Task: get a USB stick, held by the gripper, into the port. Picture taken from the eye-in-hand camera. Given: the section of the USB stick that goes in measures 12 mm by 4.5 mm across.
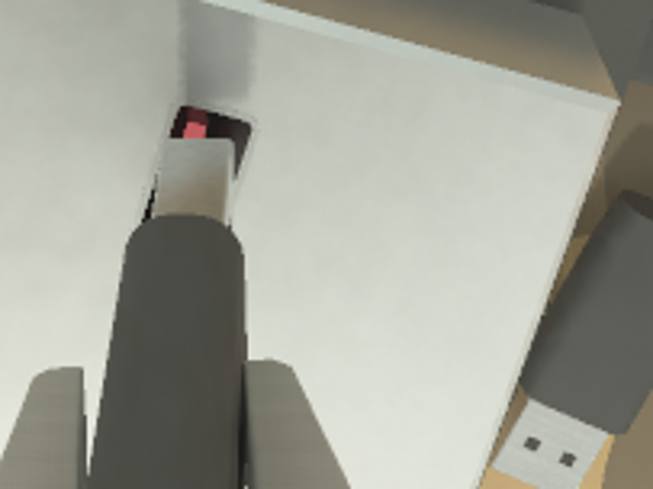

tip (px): (200, 219)
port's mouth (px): (190, 195)
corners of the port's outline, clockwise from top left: (179, 102), (254, 122), (200, 286), (126, 266)
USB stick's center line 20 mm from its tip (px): (178, 423)
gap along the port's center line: 6.0 mm
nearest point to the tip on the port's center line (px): (191, 244)
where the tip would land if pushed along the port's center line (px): (199, 172)
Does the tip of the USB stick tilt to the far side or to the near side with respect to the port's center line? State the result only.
near side
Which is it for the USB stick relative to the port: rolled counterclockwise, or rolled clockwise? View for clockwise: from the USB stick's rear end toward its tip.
counterclockwise
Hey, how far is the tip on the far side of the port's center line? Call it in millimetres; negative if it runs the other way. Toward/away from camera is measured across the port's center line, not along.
-1.7
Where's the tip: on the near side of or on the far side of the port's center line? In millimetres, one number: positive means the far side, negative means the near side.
-1.7
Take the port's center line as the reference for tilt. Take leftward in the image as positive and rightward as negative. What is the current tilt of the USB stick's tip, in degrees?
-5°
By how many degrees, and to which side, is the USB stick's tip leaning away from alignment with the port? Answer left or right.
5 degrees, right
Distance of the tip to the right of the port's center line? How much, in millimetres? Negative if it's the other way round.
0.6
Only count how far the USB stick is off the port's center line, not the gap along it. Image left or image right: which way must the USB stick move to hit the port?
Image left
